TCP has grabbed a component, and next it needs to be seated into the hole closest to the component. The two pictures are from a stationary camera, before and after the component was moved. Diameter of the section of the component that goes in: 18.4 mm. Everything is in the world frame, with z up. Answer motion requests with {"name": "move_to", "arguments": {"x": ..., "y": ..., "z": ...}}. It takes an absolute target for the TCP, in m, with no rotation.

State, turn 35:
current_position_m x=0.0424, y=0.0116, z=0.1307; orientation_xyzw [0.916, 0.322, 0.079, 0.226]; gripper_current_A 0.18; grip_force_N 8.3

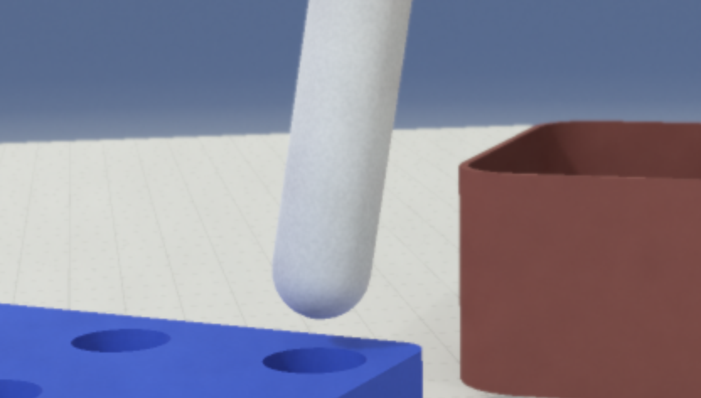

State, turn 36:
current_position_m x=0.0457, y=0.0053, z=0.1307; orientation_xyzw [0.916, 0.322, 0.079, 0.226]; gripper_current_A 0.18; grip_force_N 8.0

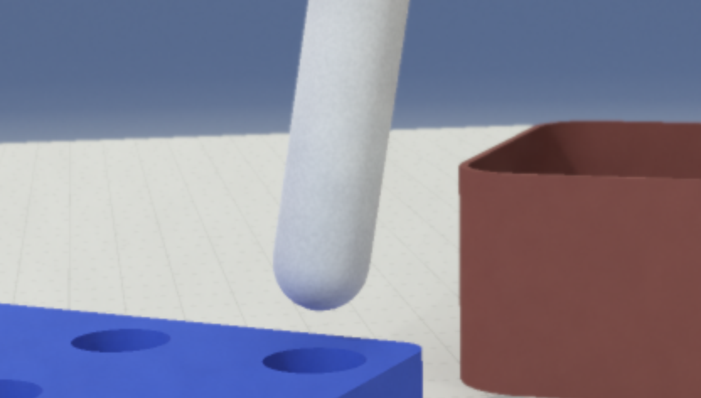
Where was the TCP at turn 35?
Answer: x=0.0424, y=0.0116, z=0.1307

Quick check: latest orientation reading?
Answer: [0.916, 0.322, 0.079, 0.226]

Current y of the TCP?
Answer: 0.0053

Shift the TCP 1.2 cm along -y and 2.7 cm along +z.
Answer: {"name": "move_to", "arguments": {"x": 0.0457, "y": -0.0067, "z": 0.1577}}
